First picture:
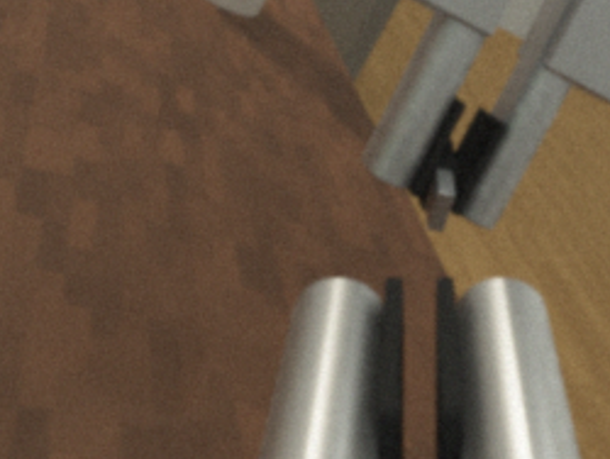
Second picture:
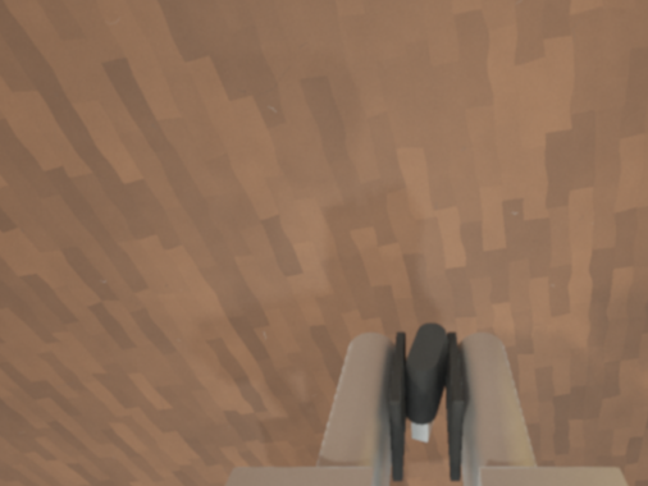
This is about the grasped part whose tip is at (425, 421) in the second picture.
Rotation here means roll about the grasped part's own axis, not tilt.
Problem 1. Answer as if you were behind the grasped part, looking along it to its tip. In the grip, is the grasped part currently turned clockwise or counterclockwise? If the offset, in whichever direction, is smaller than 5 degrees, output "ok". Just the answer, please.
Clockwise

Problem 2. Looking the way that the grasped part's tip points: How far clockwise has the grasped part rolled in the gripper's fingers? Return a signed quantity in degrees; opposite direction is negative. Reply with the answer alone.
16

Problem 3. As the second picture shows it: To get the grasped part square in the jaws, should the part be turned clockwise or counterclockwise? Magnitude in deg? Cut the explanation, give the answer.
Counterclockwise, 16 degrees

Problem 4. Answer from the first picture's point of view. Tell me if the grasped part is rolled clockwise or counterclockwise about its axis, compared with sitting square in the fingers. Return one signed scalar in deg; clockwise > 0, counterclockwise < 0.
-16
